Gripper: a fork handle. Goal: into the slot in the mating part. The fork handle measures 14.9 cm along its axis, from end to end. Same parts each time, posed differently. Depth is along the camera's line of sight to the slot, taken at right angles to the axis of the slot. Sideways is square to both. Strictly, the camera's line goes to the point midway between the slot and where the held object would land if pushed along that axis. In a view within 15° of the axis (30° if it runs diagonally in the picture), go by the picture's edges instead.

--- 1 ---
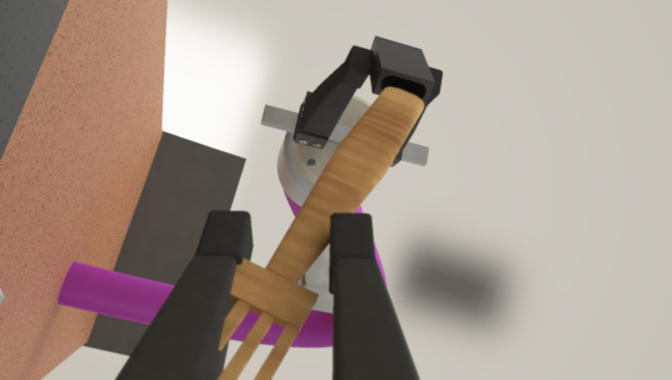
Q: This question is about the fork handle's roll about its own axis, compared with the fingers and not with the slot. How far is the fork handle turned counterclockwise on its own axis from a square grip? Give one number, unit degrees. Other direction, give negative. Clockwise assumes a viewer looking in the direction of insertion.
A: -14.1

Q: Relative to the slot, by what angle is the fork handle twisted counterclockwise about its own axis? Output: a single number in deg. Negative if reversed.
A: 1.2

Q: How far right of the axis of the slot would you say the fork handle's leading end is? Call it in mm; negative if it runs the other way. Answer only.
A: 0

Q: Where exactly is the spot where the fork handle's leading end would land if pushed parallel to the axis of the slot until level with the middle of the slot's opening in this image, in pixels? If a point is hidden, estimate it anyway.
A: (404, 92)

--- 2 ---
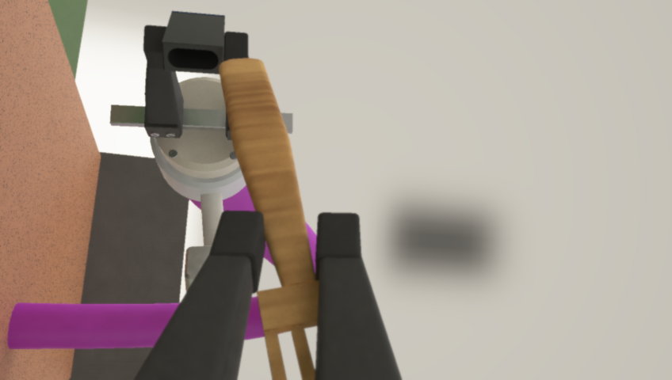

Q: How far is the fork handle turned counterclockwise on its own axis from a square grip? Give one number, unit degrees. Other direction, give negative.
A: -0.9

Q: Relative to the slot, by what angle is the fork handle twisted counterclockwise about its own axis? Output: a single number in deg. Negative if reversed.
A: 6.5

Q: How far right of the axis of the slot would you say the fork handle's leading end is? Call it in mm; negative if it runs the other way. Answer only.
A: 17

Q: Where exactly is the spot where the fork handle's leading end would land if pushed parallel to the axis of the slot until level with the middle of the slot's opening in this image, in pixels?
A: (240, 60)

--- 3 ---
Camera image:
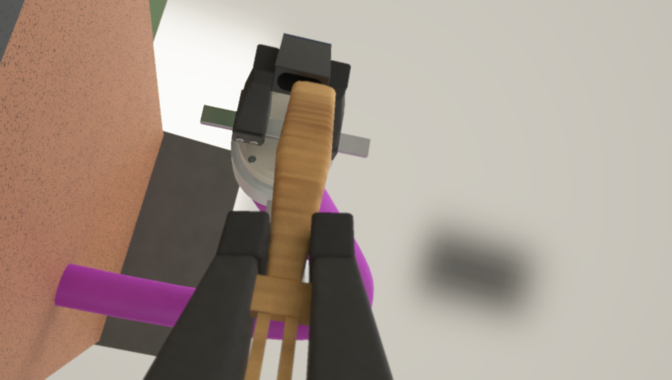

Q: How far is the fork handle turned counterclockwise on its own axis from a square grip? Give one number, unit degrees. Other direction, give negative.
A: -9.5

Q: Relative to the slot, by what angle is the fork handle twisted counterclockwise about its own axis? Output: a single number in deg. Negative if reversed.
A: 2.4

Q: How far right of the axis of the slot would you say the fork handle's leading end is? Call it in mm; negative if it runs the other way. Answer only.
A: 6

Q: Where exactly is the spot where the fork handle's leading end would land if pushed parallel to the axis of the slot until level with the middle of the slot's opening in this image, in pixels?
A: (314, 85)

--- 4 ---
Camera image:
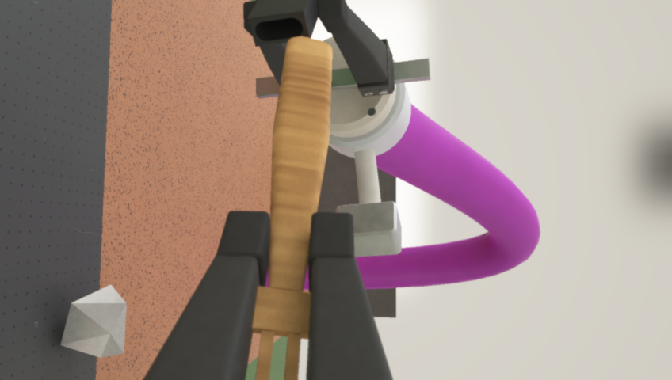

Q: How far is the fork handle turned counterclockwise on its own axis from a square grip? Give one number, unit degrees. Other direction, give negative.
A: -10.5

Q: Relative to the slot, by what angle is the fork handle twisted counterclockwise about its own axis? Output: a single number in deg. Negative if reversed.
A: -22.8

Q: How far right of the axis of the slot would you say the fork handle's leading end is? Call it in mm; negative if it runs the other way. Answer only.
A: 12

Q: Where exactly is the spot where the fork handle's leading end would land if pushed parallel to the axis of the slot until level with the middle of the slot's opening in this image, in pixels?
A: (311, 40)

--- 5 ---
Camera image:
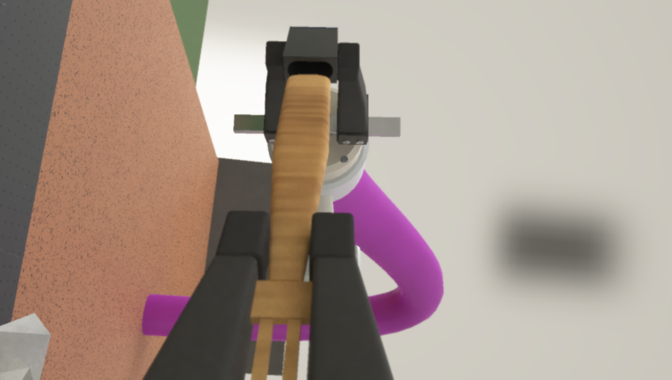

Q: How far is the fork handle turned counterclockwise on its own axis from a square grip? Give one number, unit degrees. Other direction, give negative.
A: 0.0

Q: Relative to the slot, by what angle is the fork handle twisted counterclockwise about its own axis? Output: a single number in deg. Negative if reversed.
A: 0.0

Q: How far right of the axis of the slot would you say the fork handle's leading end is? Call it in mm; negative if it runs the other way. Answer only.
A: 0

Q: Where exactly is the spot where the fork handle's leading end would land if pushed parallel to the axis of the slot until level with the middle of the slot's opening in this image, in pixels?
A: (310, 70)

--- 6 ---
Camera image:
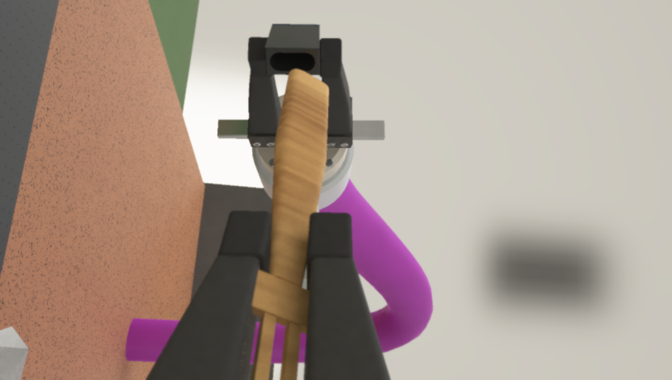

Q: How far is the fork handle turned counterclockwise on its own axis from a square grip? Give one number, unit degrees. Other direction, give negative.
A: -29.1

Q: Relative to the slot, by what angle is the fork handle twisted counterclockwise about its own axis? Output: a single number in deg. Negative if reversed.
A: -29.1

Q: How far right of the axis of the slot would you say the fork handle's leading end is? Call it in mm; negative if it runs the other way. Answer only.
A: 7

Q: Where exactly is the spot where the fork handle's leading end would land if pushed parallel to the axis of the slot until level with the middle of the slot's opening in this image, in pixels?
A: (309, 69)

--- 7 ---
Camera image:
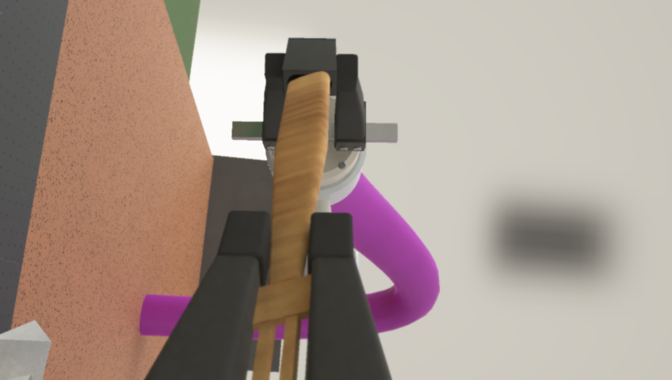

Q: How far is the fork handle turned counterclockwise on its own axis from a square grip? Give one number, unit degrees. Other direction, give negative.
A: 20.6

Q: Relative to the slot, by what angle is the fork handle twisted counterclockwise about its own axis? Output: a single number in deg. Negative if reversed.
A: 20.6

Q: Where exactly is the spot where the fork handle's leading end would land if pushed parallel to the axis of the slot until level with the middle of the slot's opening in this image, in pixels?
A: (309, 71)

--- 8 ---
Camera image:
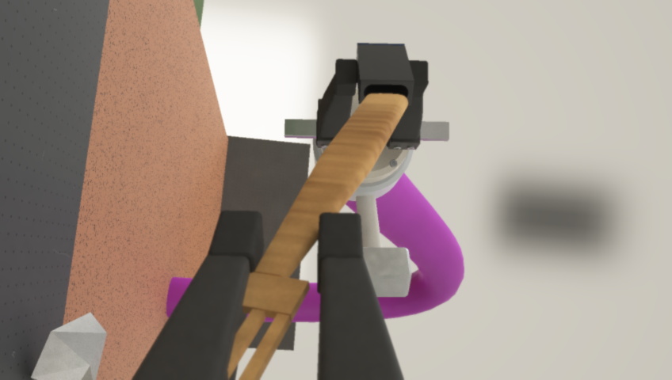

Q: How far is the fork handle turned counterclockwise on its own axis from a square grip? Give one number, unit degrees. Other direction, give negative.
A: 5.8

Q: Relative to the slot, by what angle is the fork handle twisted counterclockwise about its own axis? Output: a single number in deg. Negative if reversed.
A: 6.8

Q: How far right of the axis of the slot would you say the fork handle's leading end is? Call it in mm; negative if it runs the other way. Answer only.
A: 1

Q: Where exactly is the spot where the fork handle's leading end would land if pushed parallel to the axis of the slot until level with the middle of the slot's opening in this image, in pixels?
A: (386, 84)
